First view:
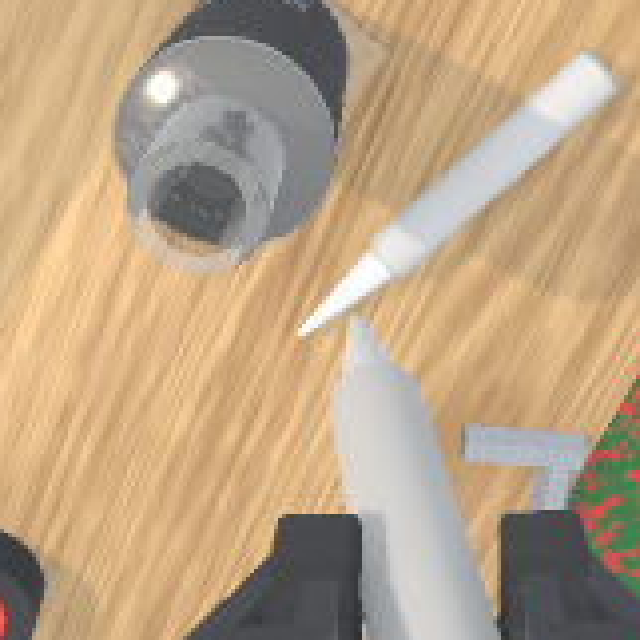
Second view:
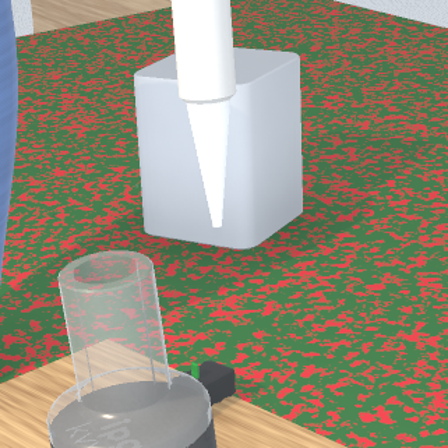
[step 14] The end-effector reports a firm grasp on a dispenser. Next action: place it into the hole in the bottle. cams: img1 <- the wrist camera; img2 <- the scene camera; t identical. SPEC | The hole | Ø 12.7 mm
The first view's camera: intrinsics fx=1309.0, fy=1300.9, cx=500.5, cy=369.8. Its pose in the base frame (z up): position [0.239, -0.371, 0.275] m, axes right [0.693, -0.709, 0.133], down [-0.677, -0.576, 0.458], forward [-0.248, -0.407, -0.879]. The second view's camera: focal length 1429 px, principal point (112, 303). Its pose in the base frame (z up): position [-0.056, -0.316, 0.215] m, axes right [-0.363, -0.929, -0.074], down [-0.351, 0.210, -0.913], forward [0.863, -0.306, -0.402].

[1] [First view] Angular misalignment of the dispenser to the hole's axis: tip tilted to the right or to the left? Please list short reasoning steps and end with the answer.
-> Tip at (355, 320)
50 mm back along its center line: (399, 503)
If it were straight, that would be at (343, 506)
The difference has a component of 54.4 px to the right
At about 9.84 px/mm, that's 54.4 / 9.84 = 5.5 mm
Its rear end leans asin(5.5 / 50) = 6° that way, so its tip points to the left
So: Left
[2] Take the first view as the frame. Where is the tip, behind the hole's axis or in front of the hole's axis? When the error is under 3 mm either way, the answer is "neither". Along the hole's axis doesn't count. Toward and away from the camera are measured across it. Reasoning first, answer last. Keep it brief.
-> The first view: tip at (355, 320), hole at (197, 210)
The second view: tip at (217, 226), hole at (105, 269)
Let g be the gap along the axis, d the offset away from the first view's camera, and s the offset to the right in the first view
s ≈ 23.3 mm
In the first view it looks 5.0 mm out along the axis: 0.33 g + 0.93 d - 0.19 s = 5.0
In the second view it looks 4.9 mm out along the axis: 0.92 g - 0.28 d + 0.29 s = 4.9
Solving: g = 1.0 mm, d = 9.8 mm
So: Behind
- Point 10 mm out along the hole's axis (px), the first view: (186, 234)
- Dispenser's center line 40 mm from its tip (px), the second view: (202, 23)
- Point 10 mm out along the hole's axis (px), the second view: (97, 221)
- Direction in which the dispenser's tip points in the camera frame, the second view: [0.10, 0.94, 0.33]
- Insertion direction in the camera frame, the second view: [0.15, 0.89, 0.42]
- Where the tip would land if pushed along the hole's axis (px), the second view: (218, 230)
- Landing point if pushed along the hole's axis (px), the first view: (355, 317)
